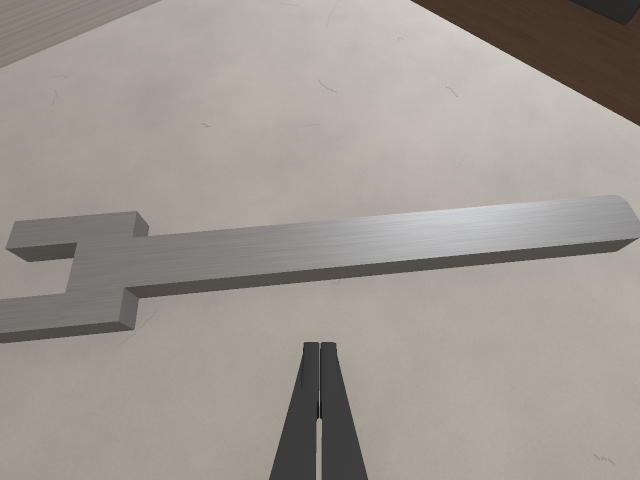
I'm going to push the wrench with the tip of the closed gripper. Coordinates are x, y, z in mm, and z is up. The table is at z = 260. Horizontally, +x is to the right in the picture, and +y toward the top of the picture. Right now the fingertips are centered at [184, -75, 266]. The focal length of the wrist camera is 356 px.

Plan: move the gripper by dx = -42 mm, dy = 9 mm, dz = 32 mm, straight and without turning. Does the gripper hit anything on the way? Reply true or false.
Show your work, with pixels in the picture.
Path of the gripper's tip: [319, 350] to [171, 294]
Height above the table: 6 mm to 38 mm
Nothing is in the way.
Answer: false

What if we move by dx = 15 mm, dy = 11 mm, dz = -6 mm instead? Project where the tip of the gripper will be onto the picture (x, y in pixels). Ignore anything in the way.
[360, 323]

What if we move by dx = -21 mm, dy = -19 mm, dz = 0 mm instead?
[256, 407]
